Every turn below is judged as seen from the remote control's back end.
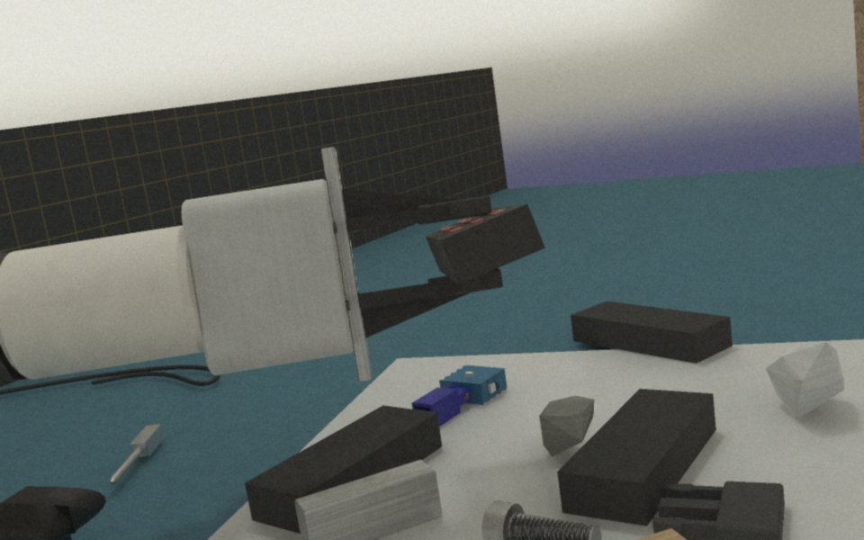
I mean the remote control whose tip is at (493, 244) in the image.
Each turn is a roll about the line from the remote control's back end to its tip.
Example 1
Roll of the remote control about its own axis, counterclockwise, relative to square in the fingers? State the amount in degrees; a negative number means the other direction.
-14
